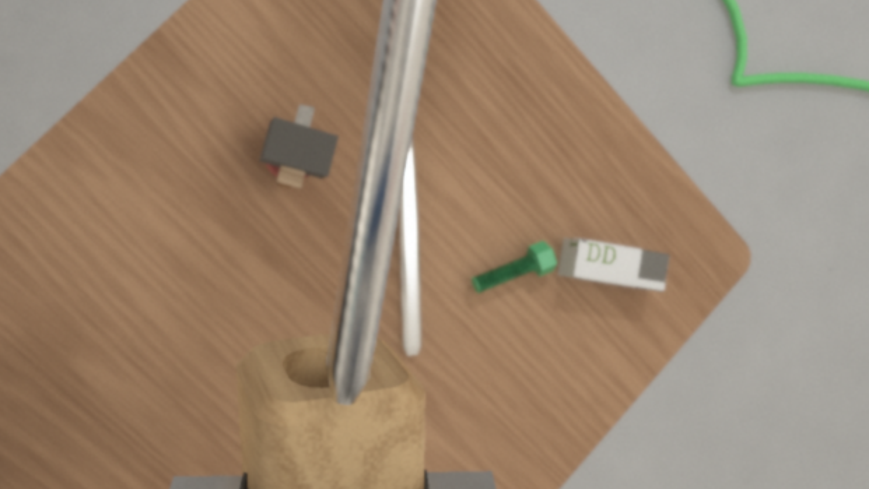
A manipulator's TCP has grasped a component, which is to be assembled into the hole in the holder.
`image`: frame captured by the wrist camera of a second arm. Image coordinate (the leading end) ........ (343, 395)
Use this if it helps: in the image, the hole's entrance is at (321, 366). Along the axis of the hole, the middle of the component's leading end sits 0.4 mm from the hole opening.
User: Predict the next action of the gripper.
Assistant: Tilt the component's tail end 10° left, pivoting on its leading end. Turn it 7° counterclockwise, as seen from its tail end. Shift the component 2.9 mm left and 10.4 mm to the far side. Then guide it straight in.
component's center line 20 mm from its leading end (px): (366, 253)
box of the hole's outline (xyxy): [282, 347, 361, 387]
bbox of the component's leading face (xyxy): [330, 387, 356, 404]
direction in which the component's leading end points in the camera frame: [-0.18, 0.94, 0.28]
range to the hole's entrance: 12.8 cm
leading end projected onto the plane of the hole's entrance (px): (343, 398)
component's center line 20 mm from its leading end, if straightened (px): (340, 253)
